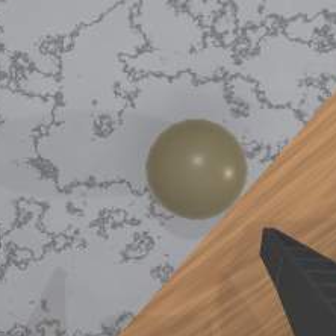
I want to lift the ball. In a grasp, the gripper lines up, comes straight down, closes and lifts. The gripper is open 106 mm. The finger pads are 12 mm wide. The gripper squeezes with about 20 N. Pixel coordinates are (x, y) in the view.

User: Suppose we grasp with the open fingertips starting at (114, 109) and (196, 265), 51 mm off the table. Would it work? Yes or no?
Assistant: No
